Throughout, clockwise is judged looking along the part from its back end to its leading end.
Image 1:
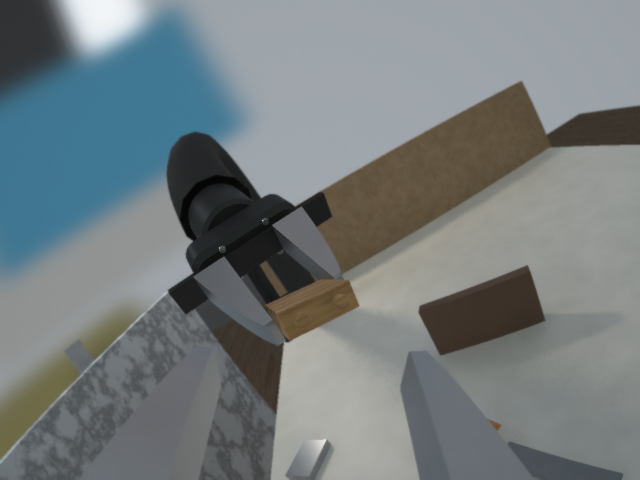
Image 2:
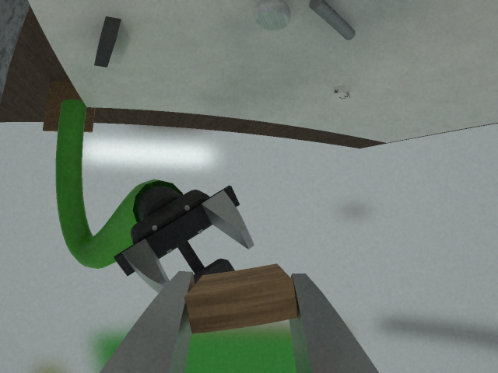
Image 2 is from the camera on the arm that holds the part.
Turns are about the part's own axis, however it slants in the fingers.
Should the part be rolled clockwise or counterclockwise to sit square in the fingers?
clockwise

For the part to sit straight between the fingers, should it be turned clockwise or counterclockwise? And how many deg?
11° clockwise
